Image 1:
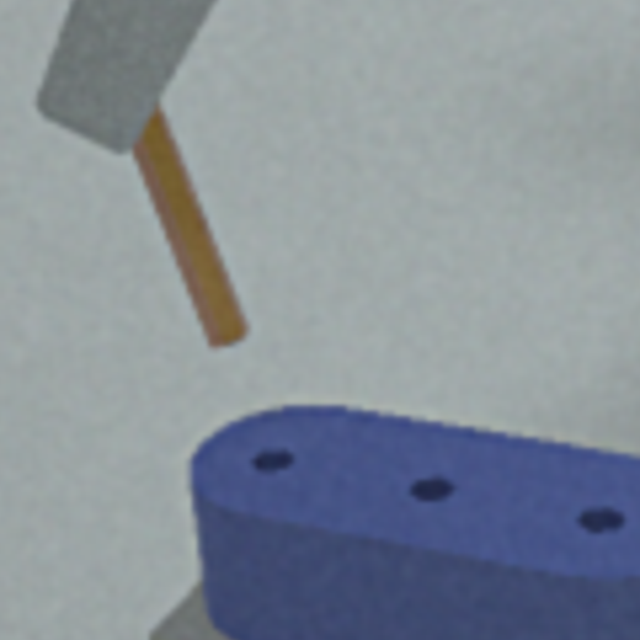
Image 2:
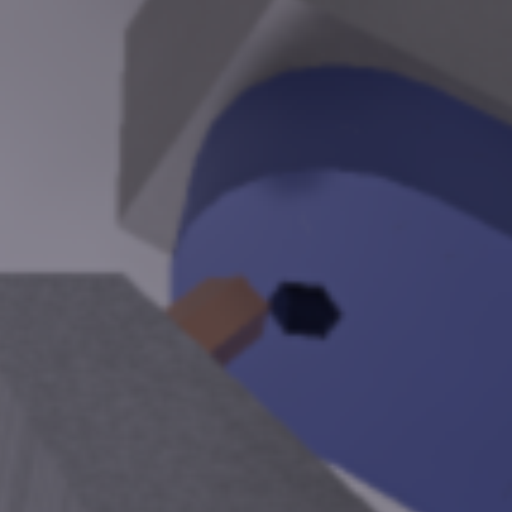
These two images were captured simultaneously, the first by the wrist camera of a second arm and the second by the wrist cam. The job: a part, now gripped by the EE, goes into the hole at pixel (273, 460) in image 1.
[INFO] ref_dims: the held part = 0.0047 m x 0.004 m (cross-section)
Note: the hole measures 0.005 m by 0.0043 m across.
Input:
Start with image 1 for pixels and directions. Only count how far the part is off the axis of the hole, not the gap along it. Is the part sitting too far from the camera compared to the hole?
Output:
Yes
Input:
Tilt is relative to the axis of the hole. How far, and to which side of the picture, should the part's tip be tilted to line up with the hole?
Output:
15° to the left
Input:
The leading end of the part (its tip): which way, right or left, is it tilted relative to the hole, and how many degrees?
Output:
Right, 15°
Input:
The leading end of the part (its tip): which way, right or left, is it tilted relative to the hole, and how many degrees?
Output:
Right, 15°
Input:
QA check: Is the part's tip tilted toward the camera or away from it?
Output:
The tip is tilted 12° toward the camera.
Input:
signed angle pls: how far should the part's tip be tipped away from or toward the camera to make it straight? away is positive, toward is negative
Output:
+12°
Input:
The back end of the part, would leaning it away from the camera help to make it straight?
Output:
No
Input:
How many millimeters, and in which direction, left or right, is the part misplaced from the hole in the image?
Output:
3.0 mm, left
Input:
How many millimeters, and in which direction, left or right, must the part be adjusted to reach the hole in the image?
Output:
3.0 mm, right
